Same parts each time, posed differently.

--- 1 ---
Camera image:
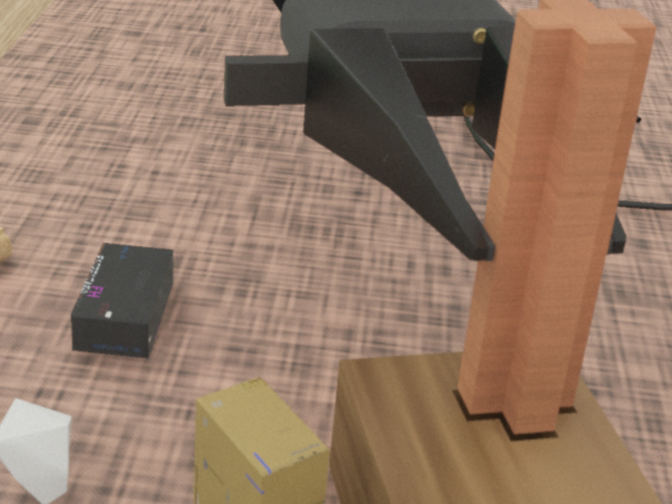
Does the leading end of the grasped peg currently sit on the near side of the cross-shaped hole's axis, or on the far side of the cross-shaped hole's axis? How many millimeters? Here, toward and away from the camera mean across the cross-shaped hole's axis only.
0.0 mm
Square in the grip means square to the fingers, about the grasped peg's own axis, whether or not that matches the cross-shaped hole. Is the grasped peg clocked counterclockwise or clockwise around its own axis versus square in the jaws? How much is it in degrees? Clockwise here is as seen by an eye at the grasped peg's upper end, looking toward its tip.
0°
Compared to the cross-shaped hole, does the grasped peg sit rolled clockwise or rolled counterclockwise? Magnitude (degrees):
0°
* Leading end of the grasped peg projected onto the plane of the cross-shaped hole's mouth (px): (514, 401)
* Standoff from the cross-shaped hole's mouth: 0.8 mm

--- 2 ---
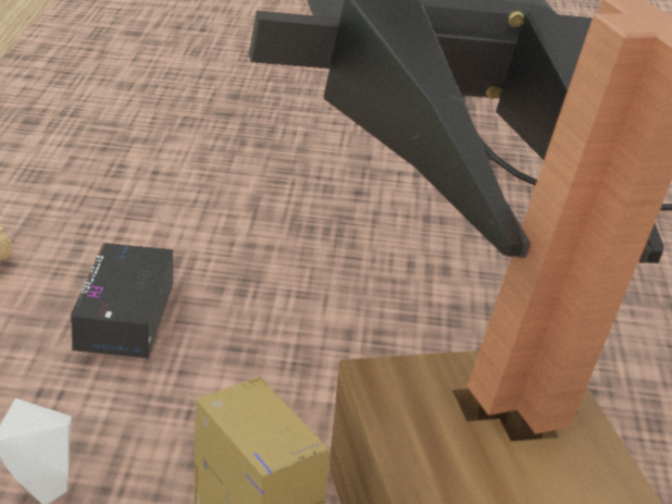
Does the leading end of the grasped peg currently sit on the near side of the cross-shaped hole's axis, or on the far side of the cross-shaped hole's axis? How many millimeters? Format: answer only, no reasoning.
Near side, 1.5 mm
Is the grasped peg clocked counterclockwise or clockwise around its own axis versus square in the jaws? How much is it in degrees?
Counterclockwise, 13°
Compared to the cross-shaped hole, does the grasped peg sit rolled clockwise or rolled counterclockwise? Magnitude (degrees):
Counterclockwise, 13°
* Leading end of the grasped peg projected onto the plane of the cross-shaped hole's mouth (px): (520, 406)
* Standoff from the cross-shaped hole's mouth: 3.9 mm

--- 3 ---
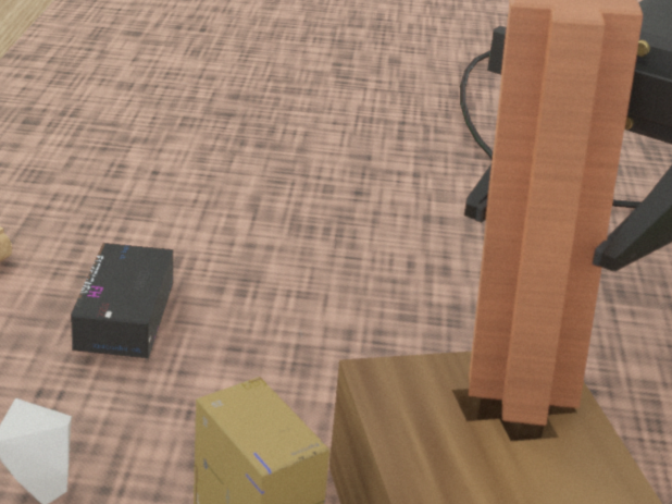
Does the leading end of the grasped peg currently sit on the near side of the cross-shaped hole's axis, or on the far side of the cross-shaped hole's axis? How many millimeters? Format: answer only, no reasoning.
Far side, 1.0 mm
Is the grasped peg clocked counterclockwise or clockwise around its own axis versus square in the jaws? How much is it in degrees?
Counterclockwise, 27°
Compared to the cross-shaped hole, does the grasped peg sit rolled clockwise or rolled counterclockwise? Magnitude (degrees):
Clockwise, 20°
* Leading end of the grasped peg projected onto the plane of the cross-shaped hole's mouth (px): (521, 400)
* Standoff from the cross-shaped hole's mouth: 3.1 mm

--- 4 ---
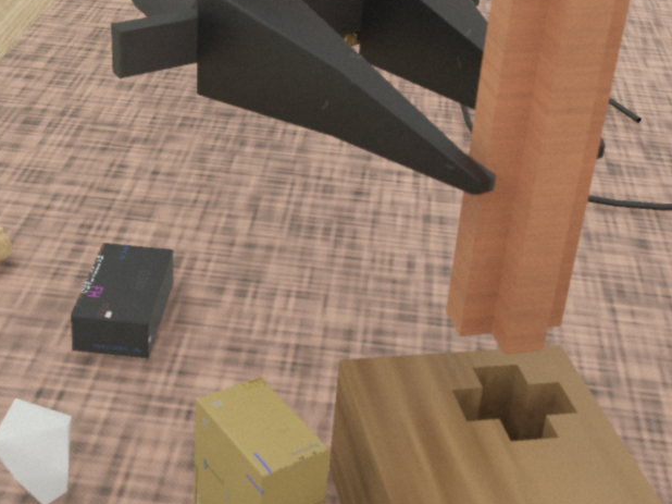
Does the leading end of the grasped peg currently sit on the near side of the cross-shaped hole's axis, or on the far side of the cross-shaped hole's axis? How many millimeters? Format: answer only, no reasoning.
Far side, 9.0 mm
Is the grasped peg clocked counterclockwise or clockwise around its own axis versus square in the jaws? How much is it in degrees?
Clockwise, 19°
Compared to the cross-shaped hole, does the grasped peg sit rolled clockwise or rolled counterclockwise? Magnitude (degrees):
Counterclockwise, 2°
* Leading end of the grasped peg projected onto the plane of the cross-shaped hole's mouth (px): (492, 376)
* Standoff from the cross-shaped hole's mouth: 18.6 mm

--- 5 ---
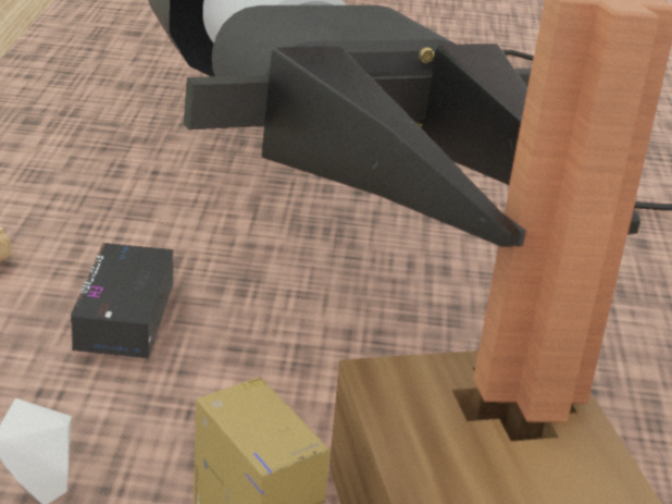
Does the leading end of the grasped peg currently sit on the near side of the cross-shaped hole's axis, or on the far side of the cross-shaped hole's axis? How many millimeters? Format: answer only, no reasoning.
Far side, 2.7 mm
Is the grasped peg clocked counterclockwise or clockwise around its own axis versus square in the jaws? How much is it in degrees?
Clockwise, 17°
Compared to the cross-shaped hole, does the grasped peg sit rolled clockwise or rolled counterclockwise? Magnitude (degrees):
Clockwise, 4°
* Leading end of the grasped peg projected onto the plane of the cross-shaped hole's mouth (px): (528, 398)
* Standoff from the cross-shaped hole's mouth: 1.8 mm

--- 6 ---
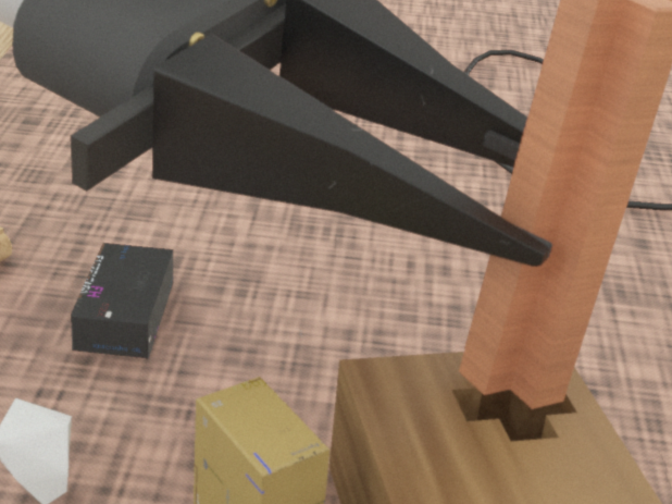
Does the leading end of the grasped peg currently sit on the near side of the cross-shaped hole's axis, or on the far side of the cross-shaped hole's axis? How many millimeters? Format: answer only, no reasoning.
Far side, 3.6 mm
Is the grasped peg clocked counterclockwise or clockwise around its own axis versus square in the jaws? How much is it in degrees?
Clockwise, 25°
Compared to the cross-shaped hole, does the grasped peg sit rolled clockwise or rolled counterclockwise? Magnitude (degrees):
Counterclockwise, 19°
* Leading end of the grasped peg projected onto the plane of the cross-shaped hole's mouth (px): (509, 391)
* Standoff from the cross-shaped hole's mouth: 5.3 mm

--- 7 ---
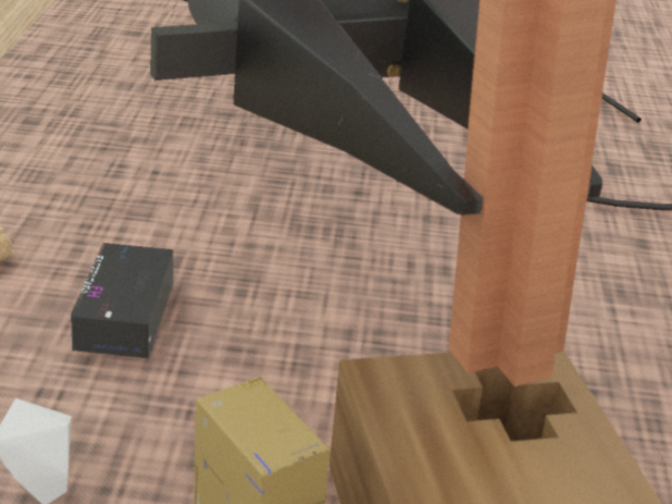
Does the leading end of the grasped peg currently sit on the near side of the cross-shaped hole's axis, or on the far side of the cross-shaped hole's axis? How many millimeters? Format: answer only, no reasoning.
Far side, 4.2 mm
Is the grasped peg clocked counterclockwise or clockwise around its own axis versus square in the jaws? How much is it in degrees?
Clockwise, 2°
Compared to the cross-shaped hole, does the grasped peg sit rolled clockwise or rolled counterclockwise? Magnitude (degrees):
Counterclockwise, 9°
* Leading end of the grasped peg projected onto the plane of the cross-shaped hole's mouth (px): (499, 388)
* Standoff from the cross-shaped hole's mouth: 12.2 mm

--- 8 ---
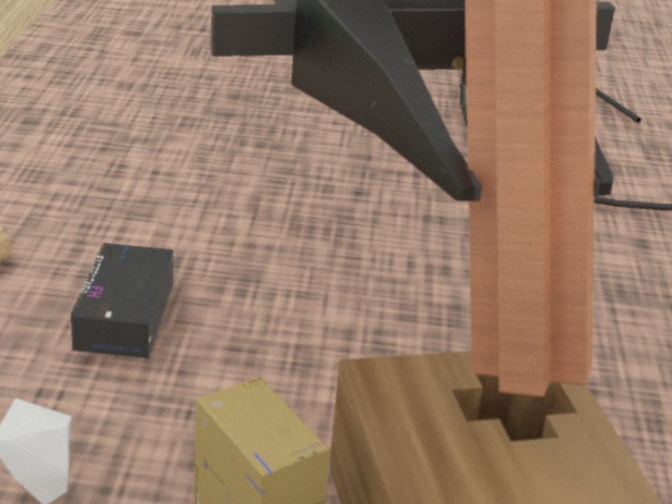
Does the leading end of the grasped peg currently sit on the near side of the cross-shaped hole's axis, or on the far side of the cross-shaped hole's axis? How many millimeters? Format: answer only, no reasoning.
Near side, 6.6 mm
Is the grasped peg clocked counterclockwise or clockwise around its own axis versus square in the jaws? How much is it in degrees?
Clockwise, 32°
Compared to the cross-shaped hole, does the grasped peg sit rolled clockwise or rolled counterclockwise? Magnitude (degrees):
Clockwise, 32°
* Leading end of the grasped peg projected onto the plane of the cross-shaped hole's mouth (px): (522, 418)
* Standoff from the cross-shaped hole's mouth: 15.3 mm
